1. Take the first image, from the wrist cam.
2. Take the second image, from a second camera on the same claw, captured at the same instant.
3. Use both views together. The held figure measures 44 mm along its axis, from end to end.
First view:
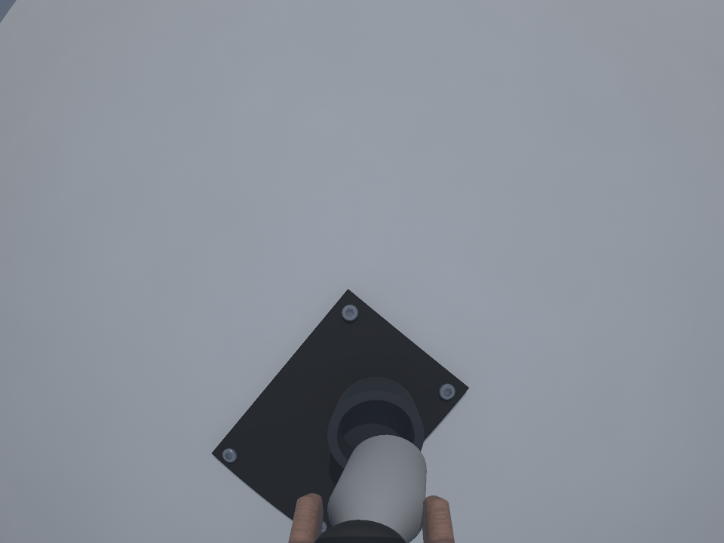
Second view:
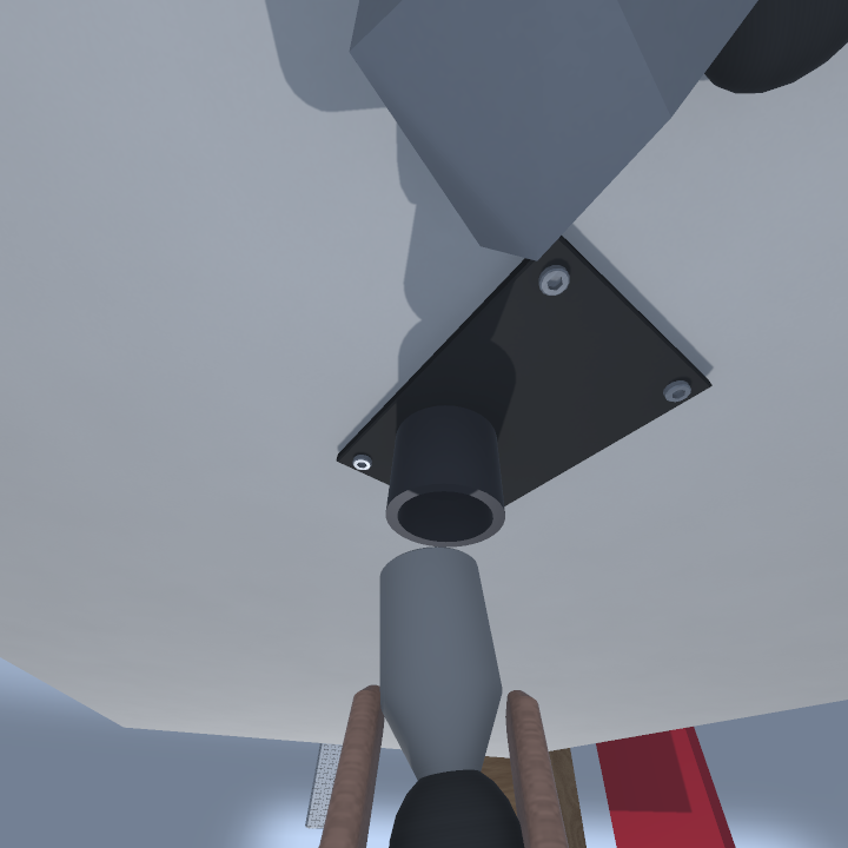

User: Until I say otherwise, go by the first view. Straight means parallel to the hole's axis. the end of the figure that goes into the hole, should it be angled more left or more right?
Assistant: left

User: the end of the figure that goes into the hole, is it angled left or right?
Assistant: right

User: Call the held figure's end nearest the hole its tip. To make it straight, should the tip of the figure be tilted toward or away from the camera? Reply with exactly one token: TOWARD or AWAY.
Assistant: AWAY

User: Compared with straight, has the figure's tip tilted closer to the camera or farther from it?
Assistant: Closer to the camera.

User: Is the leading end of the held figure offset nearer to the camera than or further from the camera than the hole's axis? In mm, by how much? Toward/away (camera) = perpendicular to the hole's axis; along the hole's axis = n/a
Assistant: 3.8 mm further

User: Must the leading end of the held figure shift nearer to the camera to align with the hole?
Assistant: Yes

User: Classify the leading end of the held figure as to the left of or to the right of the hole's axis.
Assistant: Right

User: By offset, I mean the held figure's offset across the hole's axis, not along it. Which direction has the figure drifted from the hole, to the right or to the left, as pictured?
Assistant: It has drifted to the right.
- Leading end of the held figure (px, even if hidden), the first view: (387, 468)
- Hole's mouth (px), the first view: (375, 436)
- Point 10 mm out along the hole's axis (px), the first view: (375, 449)
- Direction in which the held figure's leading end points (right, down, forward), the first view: [0.17, 0.04, 0.98]
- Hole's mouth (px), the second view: (445, 518)
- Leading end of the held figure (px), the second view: (429, 572)
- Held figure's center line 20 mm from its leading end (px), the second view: (441, 698)
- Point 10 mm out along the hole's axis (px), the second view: (444, 562)
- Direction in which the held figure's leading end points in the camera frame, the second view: [-0.10, -0.65, 0.76]
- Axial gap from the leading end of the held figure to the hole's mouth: 13.6 mm
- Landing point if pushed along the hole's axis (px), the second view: (431, 509)
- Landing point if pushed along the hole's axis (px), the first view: (386, 449)

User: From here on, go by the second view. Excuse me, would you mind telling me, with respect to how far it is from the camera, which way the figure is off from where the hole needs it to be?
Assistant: Too near the camera

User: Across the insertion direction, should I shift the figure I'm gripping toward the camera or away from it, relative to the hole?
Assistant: I should shift it away from the camera.
